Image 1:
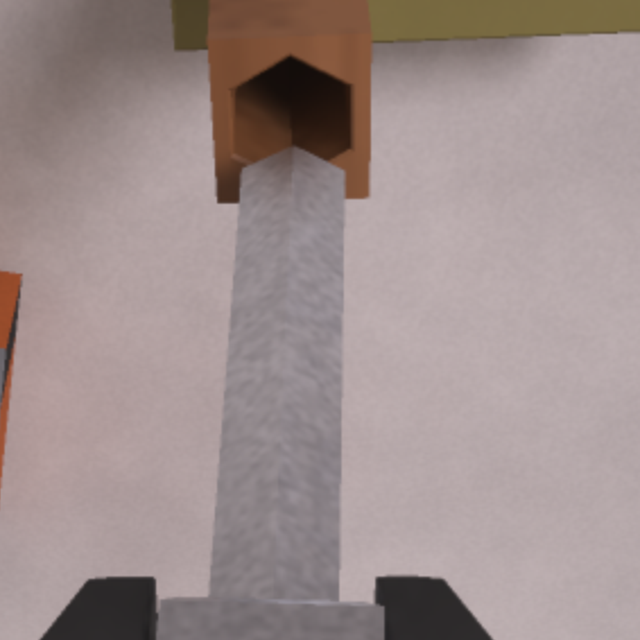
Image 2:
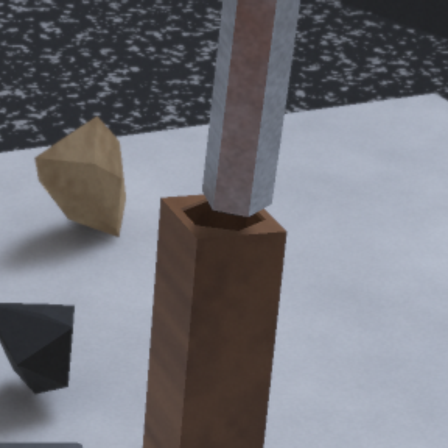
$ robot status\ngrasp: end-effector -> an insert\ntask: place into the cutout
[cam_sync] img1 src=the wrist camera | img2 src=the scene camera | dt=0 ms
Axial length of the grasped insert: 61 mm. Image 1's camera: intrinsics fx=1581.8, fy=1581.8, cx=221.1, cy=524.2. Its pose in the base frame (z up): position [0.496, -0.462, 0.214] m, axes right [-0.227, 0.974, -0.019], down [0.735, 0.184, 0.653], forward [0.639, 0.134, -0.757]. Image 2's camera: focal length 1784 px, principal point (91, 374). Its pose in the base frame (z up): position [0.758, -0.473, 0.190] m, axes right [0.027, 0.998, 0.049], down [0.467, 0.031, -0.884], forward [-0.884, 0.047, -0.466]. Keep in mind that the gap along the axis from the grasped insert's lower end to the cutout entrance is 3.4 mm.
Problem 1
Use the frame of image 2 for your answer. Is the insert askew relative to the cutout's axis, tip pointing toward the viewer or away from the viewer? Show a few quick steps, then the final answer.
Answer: If it were straight, the insert would be seen about 68° from end-on
It's seen about 58° from end-on
Its tail end leans 68 - 58 = 10° toward the viewer, so its tip points away from the viewer
Answer: Away

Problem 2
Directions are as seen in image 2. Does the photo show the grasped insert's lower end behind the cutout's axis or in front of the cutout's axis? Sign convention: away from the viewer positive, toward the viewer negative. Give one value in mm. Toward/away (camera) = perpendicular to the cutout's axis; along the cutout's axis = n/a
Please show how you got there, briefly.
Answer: Image 2: tip at (236, 200), cutout at (222, 214)
Image 1: tip at (293, 189), cutout at (291, 121)
Let g be the gap along the axis, d the offset away from image 2's camera, and s the offset to the right in image 2
s ≈ 1.5 mm
In image 2 it looks 1.8 mm out along the axis: 0.92 g + 0.38 d = 1.8
In image 1 it looks 4.9 mm out along the axis: 0.45 g - 0.82 d + 0.36 s = 4.9
Solving: g = 3.4 mm, d = -3.5 mm
Answer: -3.5

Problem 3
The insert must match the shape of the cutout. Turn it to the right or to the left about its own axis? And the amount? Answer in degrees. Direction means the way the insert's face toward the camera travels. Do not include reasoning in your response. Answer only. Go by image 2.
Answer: Right, 2 degrees
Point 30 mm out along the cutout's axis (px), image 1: (298, 347)
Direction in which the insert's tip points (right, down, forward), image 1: [0.06, -0.78, 0.63]
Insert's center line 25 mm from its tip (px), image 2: (259, 17)
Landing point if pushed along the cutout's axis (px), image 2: (234, 225)
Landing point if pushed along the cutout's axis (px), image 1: (292, 167)
